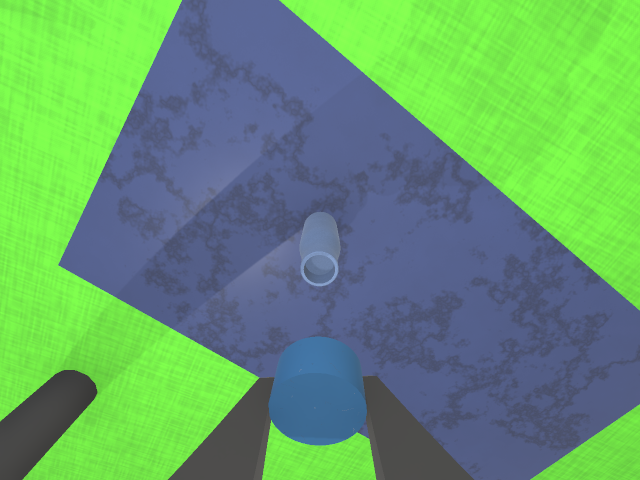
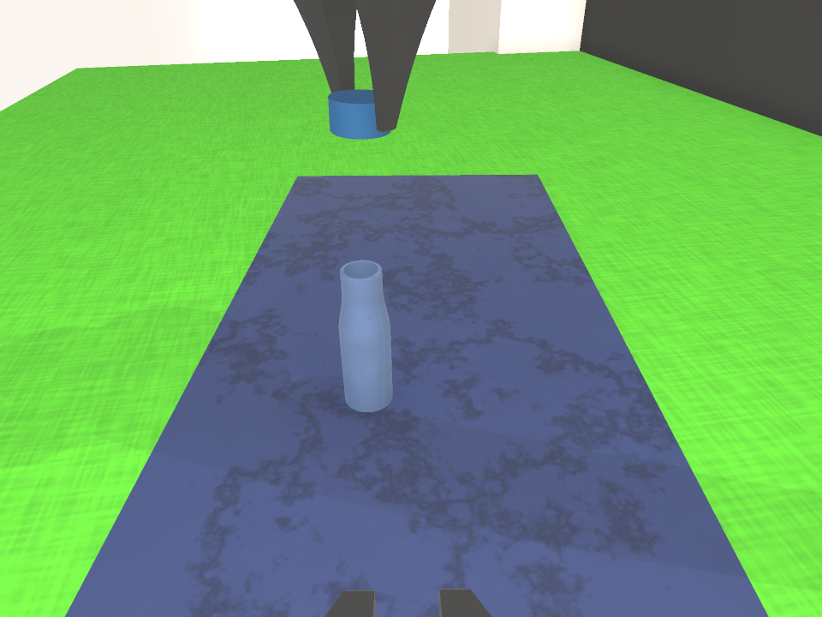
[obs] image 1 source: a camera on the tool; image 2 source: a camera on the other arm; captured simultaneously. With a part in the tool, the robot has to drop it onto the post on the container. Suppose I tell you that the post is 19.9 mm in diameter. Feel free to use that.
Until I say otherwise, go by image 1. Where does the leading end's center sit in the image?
[319, 370]

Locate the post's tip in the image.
[319, 269]

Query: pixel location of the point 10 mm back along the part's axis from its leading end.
[317, 398]

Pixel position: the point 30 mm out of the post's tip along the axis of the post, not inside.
[318, 299]

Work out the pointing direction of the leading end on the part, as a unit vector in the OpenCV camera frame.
[0.03, -0.34, 0.94]

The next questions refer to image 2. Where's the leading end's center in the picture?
[360, 130]

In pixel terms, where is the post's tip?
[360, 269]

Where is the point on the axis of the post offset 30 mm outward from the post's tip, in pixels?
[357, 209]

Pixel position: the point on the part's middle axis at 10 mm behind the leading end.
[360, 105]

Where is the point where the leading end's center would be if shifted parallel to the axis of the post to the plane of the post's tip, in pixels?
[368, 266]

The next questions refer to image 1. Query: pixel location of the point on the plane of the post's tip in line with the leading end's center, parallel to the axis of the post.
[320, 277]

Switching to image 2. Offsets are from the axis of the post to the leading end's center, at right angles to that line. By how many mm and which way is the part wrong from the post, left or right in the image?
3.7 mm right

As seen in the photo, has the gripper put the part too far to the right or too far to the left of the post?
It has put it too far to the right.

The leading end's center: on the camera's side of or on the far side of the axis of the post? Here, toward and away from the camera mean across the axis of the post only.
far side

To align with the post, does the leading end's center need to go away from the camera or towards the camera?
towards

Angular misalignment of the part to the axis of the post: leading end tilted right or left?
left

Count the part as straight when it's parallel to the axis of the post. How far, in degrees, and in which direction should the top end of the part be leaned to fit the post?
2° to the left
